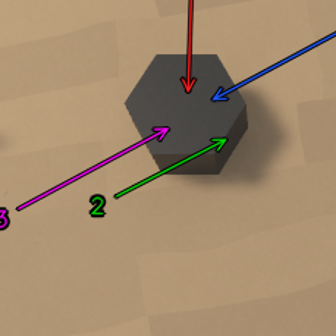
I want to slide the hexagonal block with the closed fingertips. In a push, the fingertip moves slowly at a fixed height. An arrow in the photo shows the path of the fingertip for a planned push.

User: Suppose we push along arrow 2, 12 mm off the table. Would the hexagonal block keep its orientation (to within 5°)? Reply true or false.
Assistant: false
